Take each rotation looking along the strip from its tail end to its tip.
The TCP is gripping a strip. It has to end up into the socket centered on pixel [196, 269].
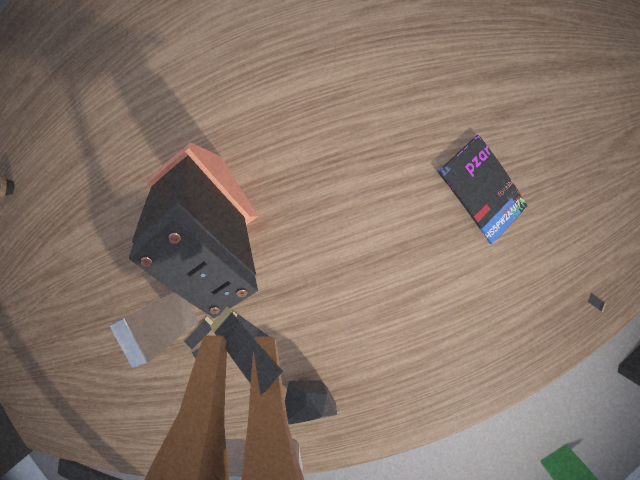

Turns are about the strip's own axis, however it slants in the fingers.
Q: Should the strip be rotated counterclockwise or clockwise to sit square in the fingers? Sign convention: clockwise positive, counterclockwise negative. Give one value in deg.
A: +35

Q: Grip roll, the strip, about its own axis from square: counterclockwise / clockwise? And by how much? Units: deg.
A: Counterclockwise, 35°
